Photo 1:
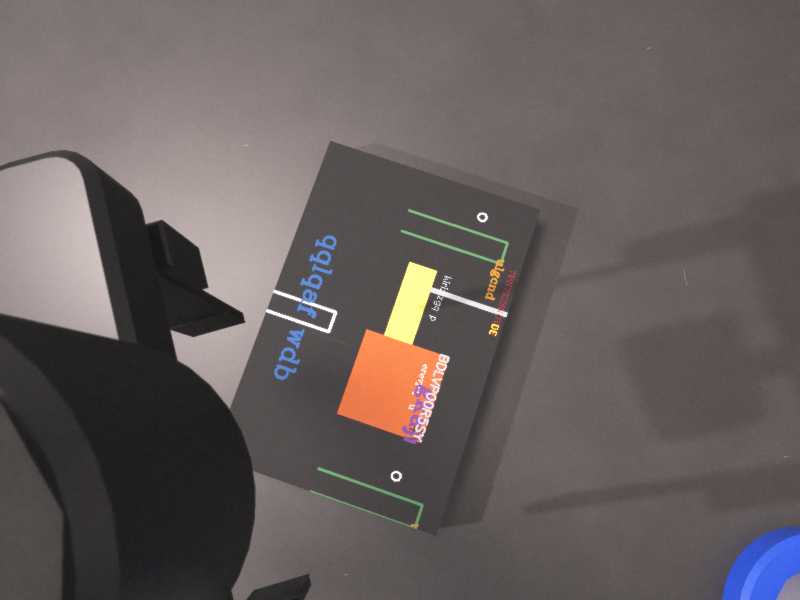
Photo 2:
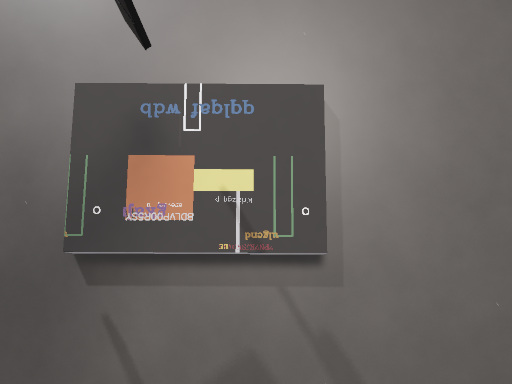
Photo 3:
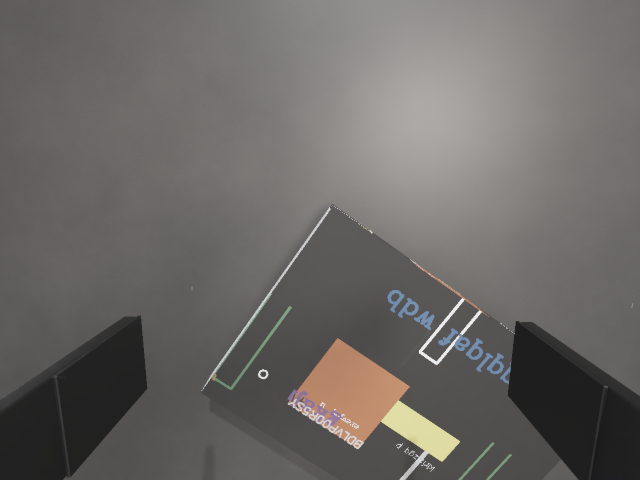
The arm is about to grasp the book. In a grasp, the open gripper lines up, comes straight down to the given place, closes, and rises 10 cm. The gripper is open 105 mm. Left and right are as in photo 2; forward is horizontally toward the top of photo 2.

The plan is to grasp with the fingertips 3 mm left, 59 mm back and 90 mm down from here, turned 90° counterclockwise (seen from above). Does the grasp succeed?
No.

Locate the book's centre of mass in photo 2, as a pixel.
(199, 168)
